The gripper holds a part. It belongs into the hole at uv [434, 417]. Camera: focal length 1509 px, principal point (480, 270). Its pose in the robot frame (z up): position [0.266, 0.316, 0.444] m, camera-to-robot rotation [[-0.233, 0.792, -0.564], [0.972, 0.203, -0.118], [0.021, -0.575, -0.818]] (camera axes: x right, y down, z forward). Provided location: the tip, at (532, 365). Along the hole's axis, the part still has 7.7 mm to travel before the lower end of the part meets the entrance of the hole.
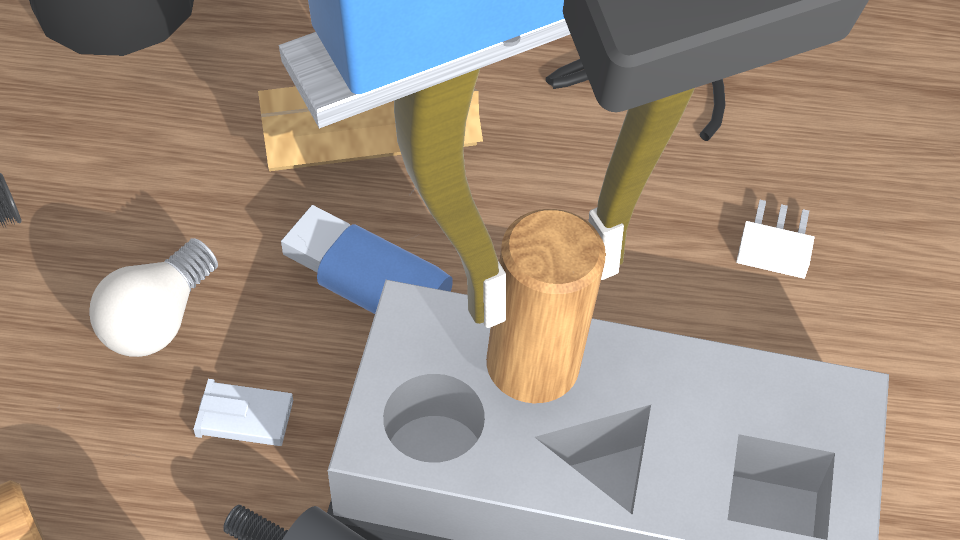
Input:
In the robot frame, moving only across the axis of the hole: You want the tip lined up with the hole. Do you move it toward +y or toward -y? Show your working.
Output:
Move to the right ≈ -29.5 mm, along [-0.19, 0.98, 0.00]
Move away from the viewer ≈ -15.4 mm, along [-0.98, -0.19, 0.00]
y: -29.5 × 0.98 + -15.4 × -0.19 = -26.0 mm
Answer: -y
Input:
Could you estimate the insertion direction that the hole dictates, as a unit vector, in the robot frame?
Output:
[0.00, 0.00, -1.00]
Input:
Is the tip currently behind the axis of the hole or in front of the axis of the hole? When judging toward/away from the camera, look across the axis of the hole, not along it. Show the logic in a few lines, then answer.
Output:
Tip at (532, 365), hole at (434, 417)
Gap along the axis ≈ 7.7 mm
Pushed straight in, it lands at (531, 378)
Its miss has a component of 43.1 px away from the viewer
Scale that way ≈ 2.8 px/mm
Offset = 43.1 / 2.8 = 15.4 mm
Answer: Behind
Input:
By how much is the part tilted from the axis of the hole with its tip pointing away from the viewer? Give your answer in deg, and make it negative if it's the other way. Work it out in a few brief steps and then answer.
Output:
If it were straight, the part would be seen about 32° from end-on
It's seen about 32° from end-on
Its upper end leans 32 - 32 = 0°
Answer: 0
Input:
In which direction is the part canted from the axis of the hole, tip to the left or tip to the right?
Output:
Left
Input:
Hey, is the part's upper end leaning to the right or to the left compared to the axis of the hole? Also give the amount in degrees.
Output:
Right, 3 deg
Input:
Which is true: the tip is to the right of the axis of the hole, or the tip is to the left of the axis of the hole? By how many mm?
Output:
Right, 29.5 mm
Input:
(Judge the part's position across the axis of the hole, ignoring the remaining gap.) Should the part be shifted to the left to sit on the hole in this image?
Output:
Yes
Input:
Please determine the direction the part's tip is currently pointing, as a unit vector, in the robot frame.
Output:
[0.00, -0.05, -1.00]
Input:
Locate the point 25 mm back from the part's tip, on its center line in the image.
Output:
(540, 321)
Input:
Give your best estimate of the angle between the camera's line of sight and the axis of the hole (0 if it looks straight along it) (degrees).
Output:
30 deg
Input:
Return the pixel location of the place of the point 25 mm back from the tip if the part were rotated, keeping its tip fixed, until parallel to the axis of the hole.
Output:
(536, 321)
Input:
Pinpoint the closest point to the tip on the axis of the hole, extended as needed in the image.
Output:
(433, 404)
